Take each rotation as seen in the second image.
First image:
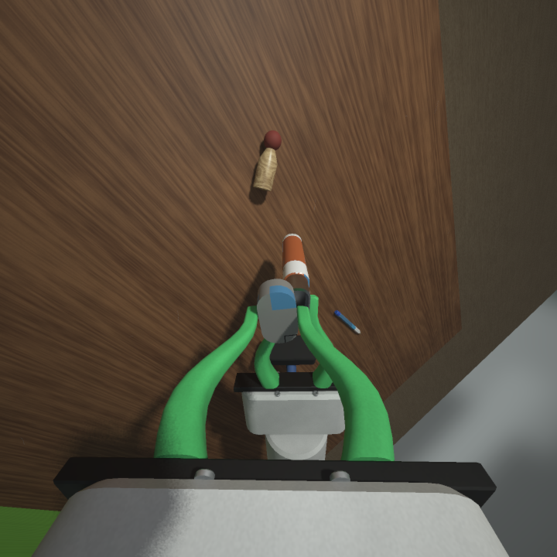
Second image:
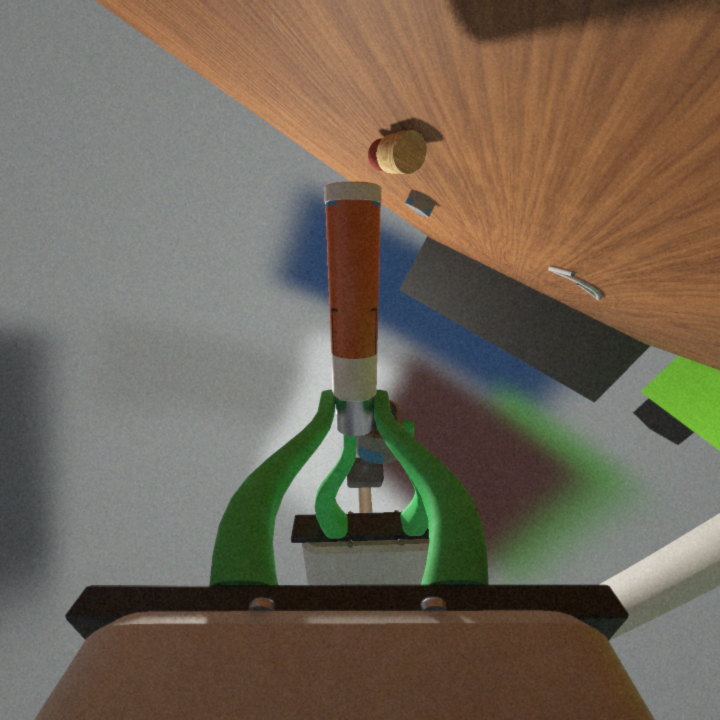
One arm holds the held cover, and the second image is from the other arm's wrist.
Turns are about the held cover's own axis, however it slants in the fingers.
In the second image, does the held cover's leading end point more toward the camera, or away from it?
Toward

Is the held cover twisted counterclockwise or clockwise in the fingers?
Clockwise

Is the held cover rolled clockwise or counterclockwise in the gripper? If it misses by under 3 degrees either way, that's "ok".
Clockwise
